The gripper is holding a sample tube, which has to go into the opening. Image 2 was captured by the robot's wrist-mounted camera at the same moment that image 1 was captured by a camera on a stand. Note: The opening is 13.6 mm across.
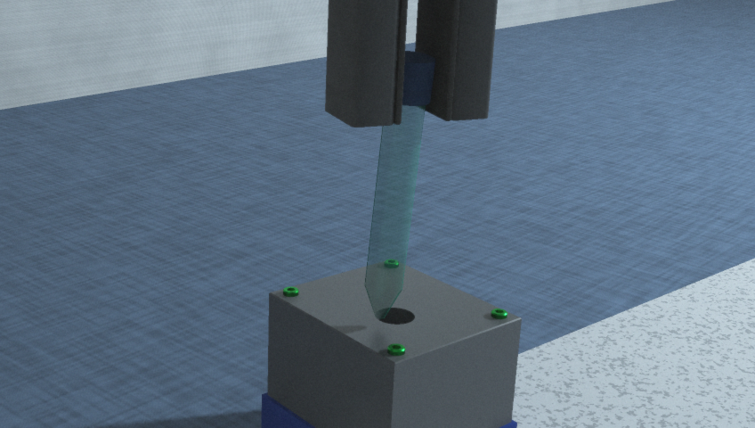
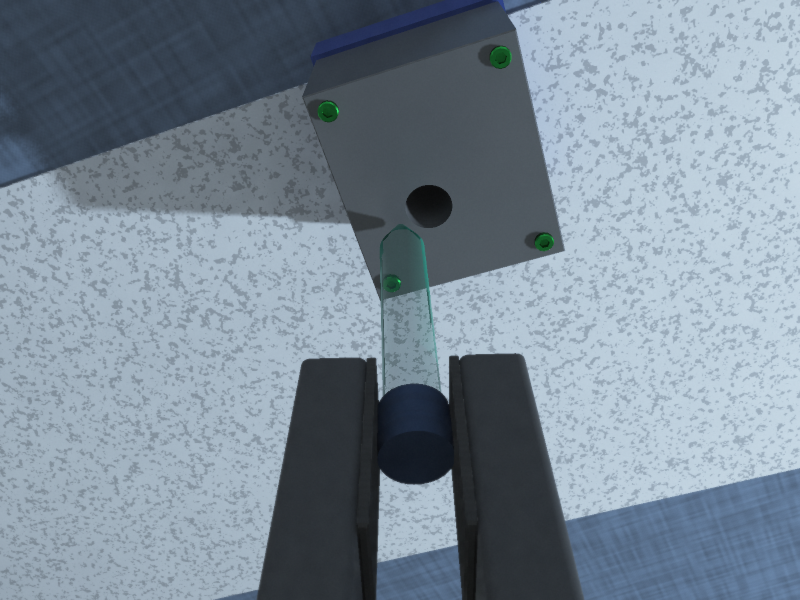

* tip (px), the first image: [379, 316]
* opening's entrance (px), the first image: [395, 315]
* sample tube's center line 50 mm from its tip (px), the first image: [396, 175]
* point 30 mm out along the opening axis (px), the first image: [399, 232]
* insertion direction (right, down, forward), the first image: [-0.05, 0.94, 0.32]
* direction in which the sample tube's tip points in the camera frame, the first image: [-0.11, 0.92, 0.37]
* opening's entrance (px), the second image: [428, 206]
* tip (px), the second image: [400, 228]
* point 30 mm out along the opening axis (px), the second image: [432, 255]
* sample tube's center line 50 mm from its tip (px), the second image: [408, 336]
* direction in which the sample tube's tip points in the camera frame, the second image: [-0.03, -0.58, 0.81]
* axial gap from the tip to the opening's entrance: 3.1 mm
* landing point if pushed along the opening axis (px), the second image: [400, 223]
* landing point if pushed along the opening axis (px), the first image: [379, 325]

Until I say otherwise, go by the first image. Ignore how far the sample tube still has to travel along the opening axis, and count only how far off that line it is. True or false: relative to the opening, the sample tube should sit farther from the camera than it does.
True

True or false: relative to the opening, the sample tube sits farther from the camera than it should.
False

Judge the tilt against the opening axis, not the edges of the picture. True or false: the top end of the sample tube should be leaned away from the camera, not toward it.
True

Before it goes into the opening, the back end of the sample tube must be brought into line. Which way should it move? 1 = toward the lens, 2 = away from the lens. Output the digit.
2

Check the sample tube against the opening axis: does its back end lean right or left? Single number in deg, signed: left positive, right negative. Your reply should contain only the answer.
-3.4
